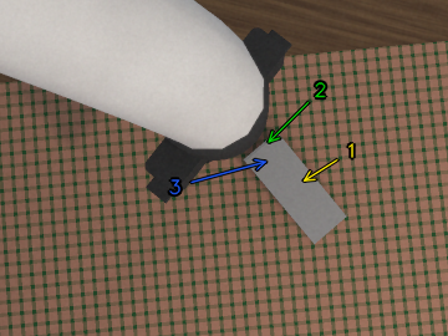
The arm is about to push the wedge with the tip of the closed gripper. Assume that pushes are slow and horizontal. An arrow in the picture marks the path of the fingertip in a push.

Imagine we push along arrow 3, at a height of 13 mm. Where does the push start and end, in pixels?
From (191, 182) to (265, 161)

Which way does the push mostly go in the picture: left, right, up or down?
right

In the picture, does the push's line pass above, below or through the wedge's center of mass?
Above it

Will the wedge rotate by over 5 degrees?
Yes.
